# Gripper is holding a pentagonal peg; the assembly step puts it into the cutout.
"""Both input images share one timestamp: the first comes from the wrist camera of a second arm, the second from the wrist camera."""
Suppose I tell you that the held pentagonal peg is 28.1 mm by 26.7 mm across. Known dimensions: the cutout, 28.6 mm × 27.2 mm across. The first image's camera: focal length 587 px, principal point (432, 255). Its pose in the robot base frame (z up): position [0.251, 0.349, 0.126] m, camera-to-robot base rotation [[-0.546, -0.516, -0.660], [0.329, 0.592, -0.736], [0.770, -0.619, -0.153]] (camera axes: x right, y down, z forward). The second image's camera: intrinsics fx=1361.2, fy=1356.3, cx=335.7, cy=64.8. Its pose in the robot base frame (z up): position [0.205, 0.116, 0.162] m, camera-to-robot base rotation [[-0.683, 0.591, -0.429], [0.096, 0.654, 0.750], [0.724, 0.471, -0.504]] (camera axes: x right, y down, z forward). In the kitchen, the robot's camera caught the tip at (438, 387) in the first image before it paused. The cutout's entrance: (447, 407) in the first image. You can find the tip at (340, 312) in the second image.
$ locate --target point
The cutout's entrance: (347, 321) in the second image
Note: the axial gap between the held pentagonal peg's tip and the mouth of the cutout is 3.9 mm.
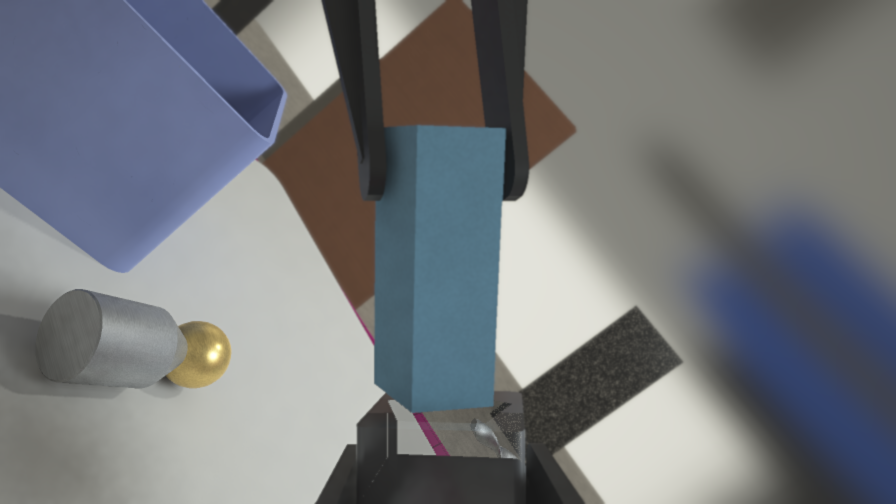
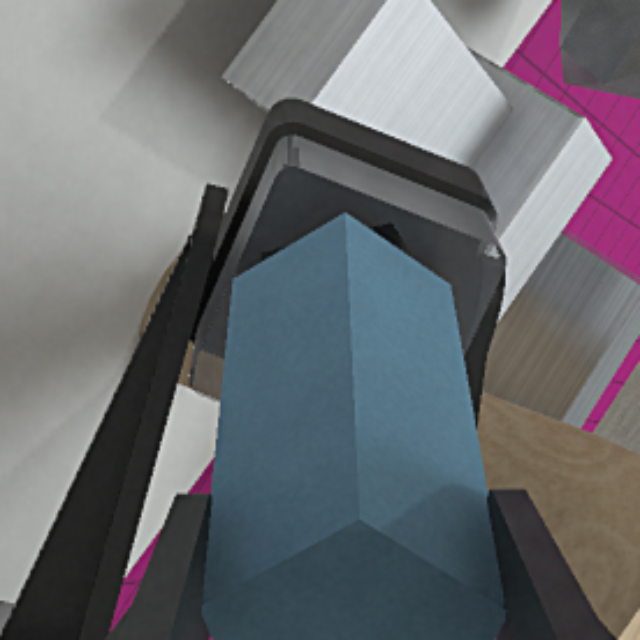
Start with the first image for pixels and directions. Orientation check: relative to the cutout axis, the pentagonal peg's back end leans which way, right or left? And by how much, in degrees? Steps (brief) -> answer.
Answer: Tip at (438, 387)
50 mm back along its center line: (445, 162)
If it were straight, that would be at (437, 165)
The difference has a component of 7.6 px right
At about 4.59 px/mm, that's 7.6 / 4.59 = 1.7 mm
Its back end leans asin(1.7 / 50) = 2° that way, so its tip points left
Answer: Right, 2 deg
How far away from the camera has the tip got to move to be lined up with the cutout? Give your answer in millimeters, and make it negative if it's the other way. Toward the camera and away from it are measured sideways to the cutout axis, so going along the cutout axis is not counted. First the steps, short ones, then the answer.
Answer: The first image: tip at (438, 387), cutout at (447, 407)
The second image: tip at (340, 312), cutout at (347, 321)
Let g be the gap along the axis, d the offset away from the first image's camera, and s the offset to the right in the first image
s ≈ -1.8 mm
In the first image it looks 4.4 mm out along the axis: 0.97 g + 0.24 d = 4.4
In the second image it looks -1.3 mm out along the axis: 0.38 g - 0.85 d + 0.36 s = -1.3
Solving: g = 3.9 mm, d = 2.5 mm
Answer: -2.5
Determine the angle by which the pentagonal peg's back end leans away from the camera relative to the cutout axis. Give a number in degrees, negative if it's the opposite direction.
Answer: -10
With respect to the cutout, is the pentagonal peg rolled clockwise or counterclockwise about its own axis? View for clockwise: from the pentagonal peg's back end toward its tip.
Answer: Counterclockwise
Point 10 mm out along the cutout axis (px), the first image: (446, 361)
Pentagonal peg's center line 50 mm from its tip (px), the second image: (350, 593)
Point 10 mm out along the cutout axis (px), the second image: (350, 351)
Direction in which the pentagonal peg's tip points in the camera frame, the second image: [-0.02, -0.37, 0.93]
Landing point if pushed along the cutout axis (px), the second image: (339, 301)
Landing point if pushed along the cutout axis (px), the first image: (439, 404)
